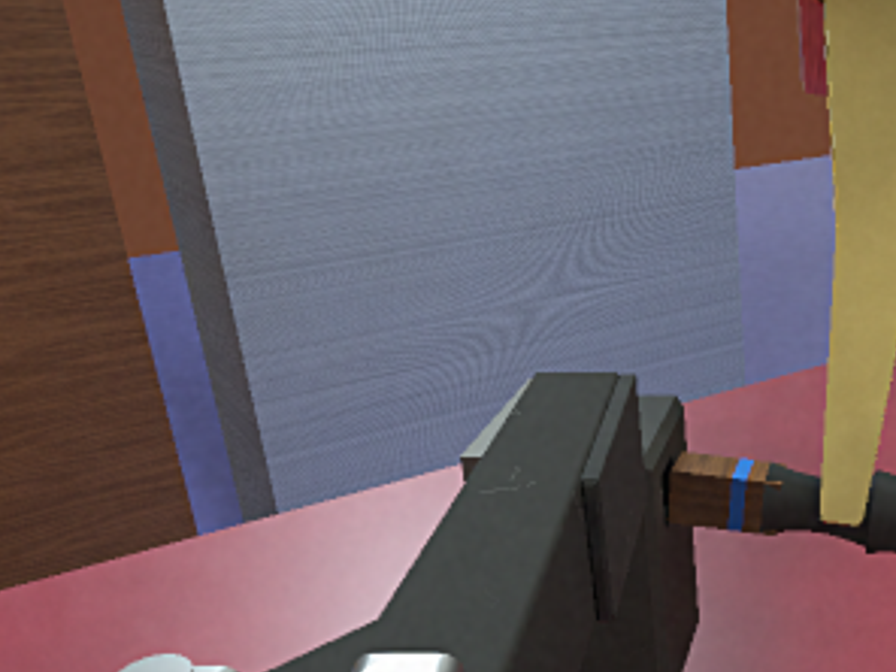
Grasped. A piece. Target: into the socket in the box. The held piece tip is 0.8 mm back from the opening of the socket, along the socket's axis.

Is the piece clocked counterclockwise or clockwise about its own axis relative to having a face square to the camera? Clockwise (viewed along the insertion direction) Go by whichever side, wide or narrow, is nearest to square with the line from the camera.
counterclockwise
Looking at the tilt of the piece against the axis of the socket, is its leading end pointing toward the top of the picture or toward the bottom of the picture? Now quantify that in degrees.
up, 7°
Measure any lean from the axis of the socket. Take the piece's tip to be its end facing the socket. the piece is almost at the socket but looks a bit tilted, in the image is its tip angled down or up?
its tip is angled up.
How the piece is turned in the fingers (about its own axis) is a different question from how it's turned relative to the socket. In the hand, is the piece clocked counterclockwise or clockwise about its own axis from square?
counterclockwise
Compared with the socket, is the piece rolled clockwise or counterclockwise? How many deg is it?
clockwise, 3°
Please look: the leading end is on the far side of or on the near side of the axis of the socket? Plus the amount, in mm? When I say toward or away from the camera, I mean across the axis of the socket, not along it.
Can't tell exactly from this view: somewhere between 8.0 mm to the near side and 4.0 mm to the far side. I'd look again from closer, or from another side.
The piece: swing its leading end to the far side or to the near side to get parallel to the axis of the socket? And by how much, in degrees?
far side, 2°
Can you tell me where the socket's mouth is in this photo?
(669, 491)
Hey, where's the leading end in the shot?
(674, 486)
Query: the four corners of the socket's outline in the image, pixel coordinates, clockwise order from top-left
(672, 452), (676, 505), (665, 530), (661, 476)
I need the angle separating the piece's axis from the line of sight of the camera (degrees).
81°
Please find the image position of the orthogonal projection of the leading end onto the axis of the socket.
(673, 491)
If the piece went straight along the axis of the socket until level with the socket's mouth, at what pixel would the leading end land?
(670, 486)
